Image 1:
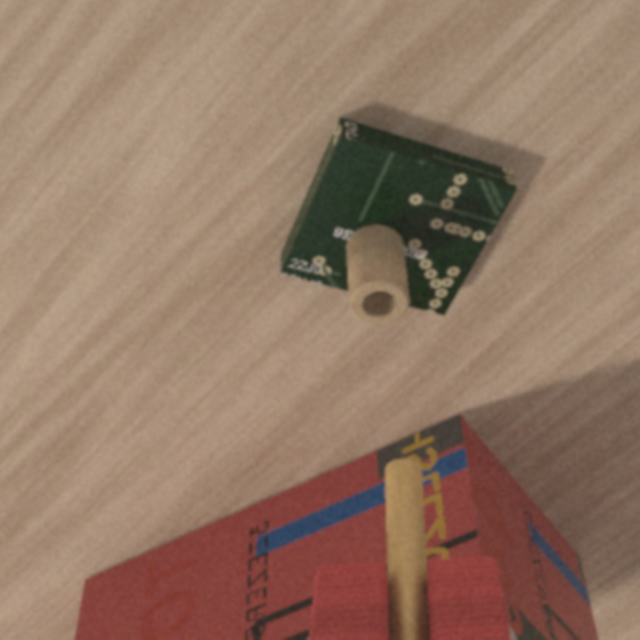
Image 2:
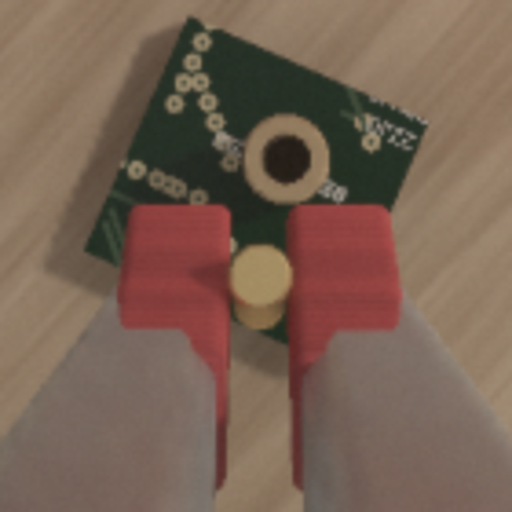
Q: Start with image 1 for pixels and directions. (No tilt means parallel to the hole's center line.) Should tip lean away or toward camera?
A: away
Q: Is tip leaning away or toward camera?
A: toward
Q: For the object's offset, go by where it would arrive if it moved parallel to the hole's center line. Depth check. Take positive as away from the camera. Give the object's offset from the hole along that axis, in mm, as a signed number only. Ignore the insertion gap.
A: -13
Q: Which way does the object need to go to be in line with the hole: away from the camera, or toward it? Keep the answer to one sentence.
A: It needs to go away from the camera.
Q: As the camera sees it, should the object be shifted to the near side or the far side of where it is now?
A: the far side
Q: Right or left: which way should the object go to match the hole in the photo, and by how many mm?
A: Left, 1 mm
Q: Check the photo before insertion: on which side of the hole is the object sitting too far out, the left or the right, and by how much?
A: The right, 1 mm
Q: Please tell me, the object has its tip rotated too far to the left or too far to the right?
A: Too far to the right.
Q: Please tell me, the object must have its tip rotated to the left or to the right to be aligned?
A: To the left.
